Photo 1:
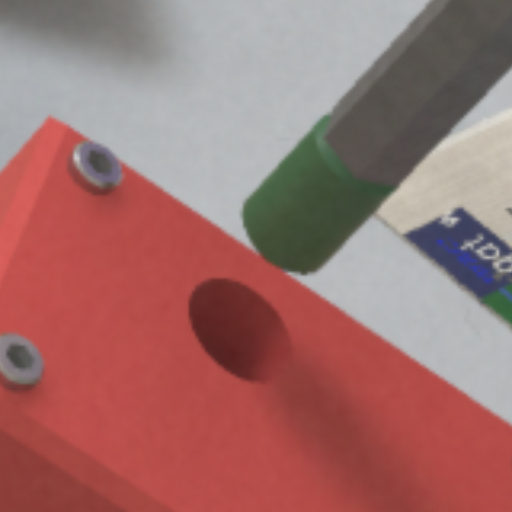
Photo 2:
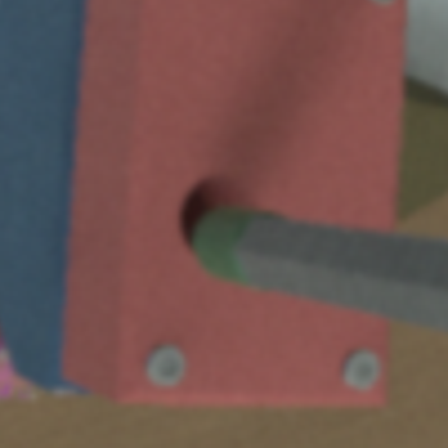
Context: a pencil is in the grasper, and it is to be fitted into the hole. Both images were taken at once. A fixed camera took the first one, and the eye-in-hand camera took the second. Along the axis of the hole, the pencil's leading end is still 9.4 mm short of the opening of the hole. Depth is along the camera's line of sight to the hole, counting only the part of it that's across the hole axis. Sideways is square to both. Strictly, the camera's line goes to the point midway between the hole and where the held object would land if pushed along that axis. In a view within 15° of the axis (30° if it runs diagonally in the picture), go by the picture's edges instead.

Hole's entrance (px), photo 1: (240, 330)
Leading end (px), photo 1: (279, 239)
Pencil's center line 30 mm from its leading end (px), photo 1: (464, 41)
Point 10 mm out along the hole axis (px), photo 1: (300, 271)
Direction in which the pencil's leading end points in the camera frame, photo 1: [-0.52, 0.61, 0.60]
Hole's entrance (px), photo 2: (220, 219)
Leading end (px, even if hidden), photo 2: (226, 242)
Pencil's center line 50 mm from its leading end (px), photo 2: (413, 277)
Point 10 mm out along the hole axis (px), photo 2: (250, 222)
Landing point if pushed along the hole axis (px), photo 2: (199, 239)
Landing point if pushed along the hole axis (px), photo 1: (223, 294)
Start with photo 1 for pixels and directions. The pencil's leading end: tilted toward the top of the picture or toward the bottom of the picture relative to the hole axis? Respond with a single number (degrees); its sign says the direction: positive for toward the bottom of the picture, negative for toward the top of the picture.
1
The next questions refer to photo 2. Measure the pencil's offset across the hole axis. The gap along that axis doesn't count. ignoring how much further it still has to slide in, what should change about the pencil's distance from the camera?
make it farther
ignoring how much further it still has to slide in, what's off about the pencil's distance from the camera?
it's too close
